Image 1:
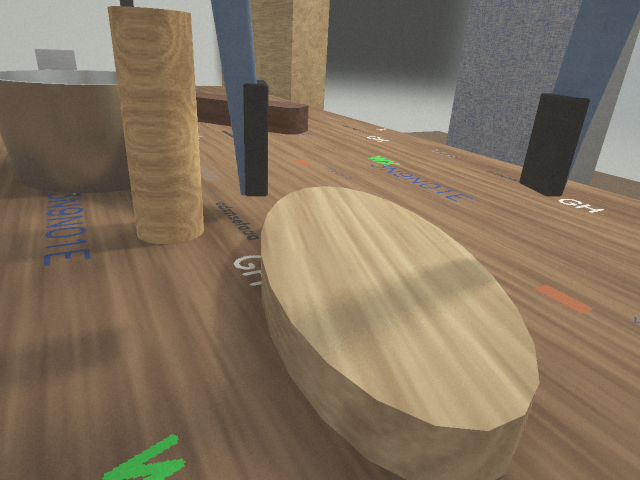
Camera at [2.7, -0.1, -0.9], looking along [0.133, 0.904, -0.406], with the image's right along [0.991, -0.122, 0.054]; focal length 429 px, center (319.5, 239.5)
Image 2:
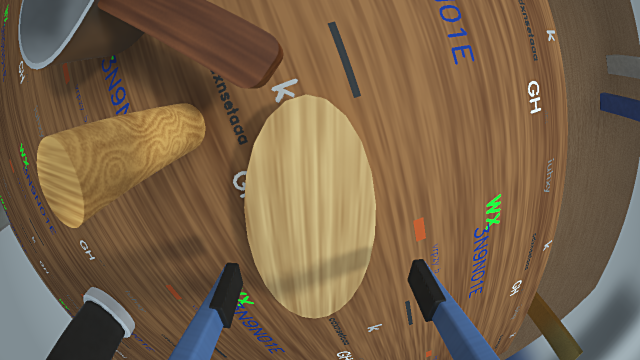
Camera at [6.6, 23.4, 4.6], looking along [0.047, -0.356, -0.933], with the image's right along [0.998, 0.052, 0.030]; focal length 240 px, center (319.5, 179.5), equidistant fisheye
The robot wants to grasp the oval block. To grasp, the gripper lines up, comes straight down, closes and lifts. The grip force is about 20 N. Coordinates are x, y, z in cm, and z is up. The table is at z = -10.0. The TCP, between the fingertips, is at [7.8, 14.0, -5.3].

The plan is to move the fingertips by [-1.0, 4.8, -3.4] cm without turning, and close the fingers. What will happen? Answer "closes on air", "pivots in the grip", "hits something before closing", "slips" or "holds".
holds

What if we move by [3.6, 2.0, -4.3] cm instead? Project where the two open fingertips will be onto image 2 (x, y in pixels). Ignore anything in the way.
[306, 211] and [439, 207]

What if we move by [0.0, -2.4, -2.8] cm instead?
[254, 271] and [389, 269]

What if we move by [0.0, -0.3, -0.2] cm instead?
[242, 274] and [407, 270]

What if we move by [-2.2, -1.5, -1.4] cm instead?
[218, 272] and [365, 274]

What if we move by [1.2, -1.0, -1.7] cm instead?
[267, 269] and [414, 264]

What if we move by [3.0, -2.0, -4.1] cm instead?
[296, 258] and [420, 252]

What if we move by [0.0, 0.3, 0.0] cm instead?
[239, 269] and [410, 266]
